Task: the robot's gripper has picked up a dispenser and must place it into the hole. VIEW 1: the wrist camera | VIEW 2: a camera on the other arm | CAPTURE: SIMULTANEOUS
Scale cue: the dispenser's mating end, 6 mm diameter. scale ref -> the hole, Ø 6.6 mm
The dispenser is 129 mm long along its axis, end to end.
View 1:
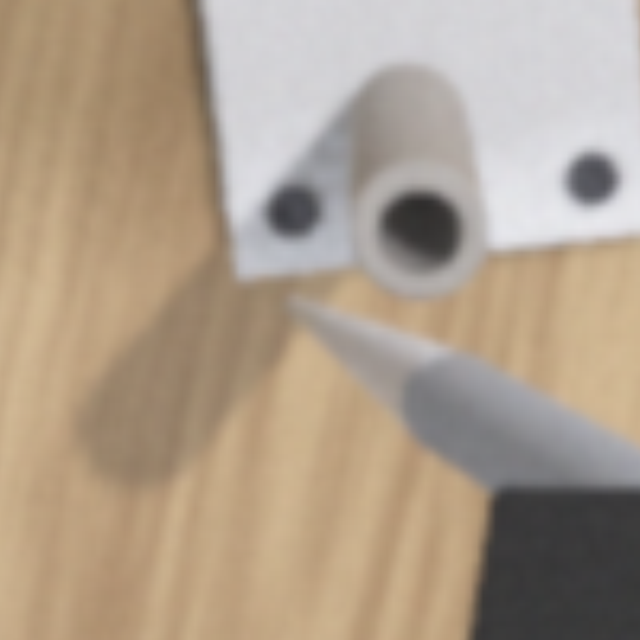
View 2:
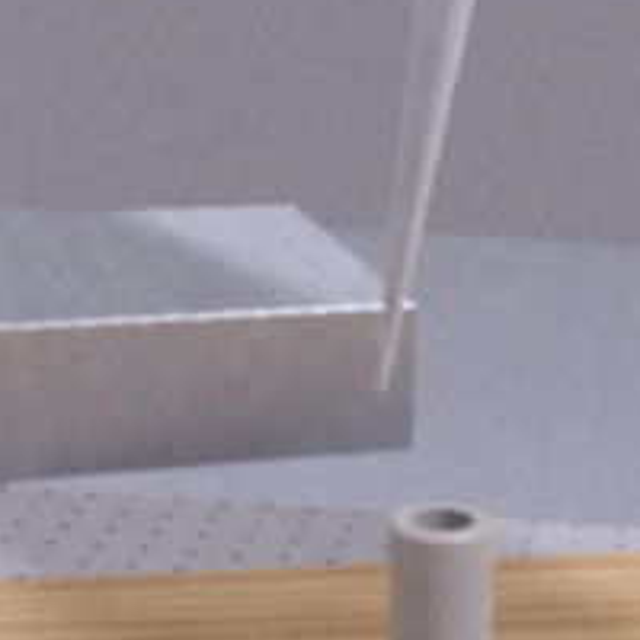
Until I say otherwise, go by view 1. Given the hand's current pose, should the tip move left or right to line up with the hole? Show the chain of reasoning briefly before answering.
Tip at [292, 305], hole at [420, 231]
Gap along the axis ≈ 11.1 mm
Pushed straight in, it lands at [294, 276]
Its miss has a component of 126.4 px left
Scale that way ≈ 13.52 px/mm
Offset = 126.4 / 13.52 = 9.3 mm
So: right

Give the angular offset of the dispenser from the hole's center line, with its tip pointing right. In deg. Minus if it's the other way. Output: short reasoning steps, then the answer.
Tip at [292, 305]
50 mm back along its center line: [449, 401]
If it were straight, that would be at [282, 472]
The difference has a component of 167.8 px right
At about 16.89 px/mm, that's 167.8 / 16.89 = 9.9 mm
Its back end leans asin(9.9 / 50) = 11° that way, so its tip points left
So: -11

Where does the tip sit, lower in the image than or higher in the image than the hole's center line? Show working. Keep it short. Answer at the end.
Tip at [292, 305], hole at [420, 231]
Gap along the axis ≈ 11.1 mm
Pushed straight in, it lands at [294, 276]
Its miss has a component of 42.1 px down in the image
Scale that way ≈ 13.26 px/mm
Offset = 42.1 / 13.26 = 3.2 mm
So: lower

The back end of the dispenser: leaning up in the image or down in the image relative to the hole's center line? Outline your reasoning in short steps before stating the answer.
Tip at [292, 305]
50 mm back along its center line: [449, 401]
If it were straight, that would be at [282, 472]
The difference has a component of 63.5 px up in the image
At about 16.38 px/mm, that's 63.5 / 16.38 = 3.9 mm
Its back end leans asin(3.9 / 50) = 4° that way, so its tip points down in the image
So: up
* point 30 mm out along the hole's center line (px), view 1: [428, 312]
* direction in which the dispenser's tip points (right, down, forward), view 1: [-0.28, -0.15, 0.95]
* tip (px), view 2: [378, 389]
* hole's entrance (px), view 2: [442, 519]
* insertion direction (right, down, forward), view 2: [-0.05, 0.92, 0.38]
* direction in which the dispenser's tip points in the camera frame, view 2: [-0.21, 0.84, 0.50]
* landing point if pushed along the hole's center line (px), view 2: [377, 493]
